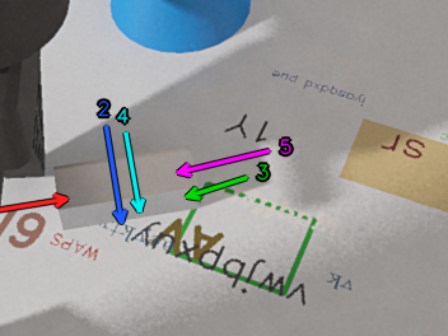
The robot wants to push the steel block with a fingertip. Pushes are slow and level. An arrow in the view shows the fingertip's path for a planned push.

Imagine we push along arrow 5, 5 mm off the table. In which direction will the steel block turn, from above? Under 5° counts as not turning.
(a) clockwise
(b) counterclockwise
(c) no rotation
c

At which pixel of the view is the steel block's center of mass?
(126, 187)

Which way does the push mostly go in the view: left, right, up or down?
left
